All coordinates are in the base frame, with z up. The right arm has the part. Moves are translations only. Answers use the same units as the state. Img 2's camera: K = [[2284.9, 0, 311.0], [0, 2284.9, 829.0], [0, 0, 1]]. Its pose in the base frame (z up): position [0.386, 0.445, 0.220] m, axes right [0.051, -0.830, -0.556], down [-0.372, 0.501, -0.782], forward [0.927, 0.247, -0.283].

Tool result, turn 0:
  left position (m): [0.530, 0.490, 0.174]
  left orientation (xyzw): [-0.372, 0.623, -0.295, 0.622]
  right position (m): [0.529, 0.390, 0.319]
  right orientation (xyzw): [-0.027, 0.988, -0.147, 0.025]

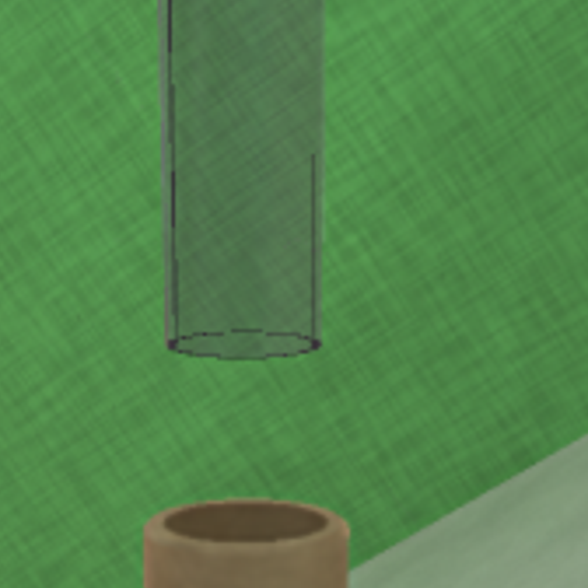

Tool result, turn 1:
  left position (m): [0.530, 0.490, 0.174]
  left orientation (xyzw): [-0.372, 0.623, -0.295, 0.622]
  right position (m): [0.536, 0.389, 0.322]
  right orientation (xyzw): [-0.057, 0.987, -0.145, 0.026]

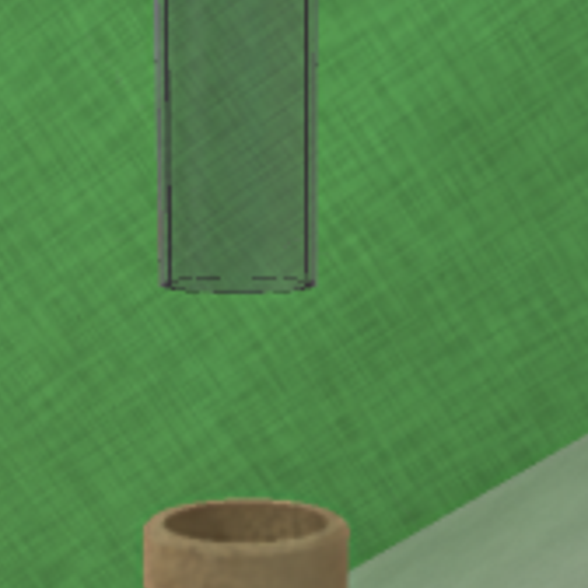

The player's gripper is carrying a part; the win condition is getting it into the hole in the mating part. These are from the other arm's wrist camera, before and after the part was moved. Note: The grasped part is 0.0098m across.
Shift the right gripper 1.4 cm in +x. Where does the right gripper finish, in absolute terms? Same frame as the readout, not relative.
[0.550, 0.389, 0.322]
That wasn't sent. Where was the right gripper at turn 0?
[0.529, 0.390, 0.319]
